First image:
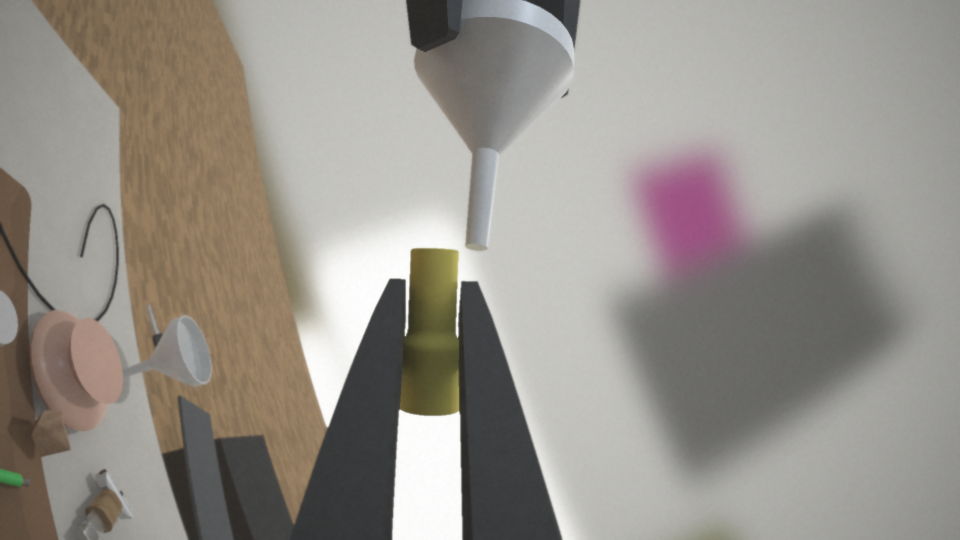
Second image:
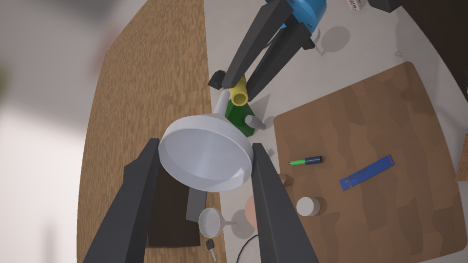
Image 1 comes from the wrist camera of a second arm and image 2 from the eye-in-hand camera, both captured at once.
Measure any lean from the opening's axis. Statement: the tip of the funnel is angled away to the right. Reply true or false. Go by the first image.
false
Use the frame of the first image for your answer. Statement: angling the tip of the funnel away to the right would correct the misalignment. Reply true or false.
true
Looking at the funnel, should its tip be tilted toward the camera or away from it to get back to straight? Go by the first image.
away
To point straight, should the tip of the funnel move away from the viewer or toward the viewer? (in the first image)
away
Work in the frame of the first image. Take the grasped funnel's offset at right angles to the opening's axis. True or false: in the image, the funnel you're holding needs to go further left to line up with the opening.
True
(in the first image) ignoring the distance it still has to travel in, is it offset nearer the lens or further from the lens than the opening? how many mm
further from the lens, 5.0 mm
